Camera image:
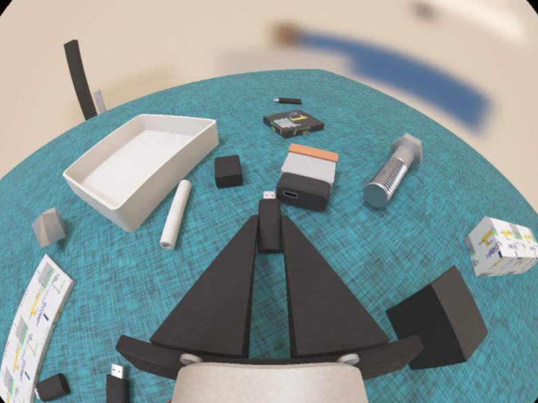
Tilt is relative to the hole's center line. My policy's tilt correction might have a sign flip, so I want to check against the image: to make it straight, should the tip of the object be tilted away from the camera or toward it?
The tip should be tilted away from the camera.
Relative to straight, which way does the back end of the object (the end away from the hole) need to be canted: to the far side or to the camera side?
Camera side
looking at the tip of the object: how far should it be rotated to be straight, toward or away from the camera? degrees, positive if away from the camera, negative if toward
+5.0°
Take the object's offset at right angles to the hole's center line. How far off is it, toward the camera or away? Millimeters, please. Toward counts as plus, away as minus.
-4 mm
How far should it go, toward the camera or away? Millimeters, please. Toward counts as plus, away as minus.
+4 mm
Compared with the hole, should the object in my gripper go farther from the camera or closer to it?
It should go closer to the camera.
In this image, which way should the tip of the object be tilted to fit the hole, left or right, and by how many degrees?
Right, 19.6 degrees
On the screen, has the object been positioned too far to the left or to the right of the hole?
It has been positioned too far to the left.
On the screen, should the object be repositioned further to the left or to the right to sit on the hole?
It should be repositioned further to the right.
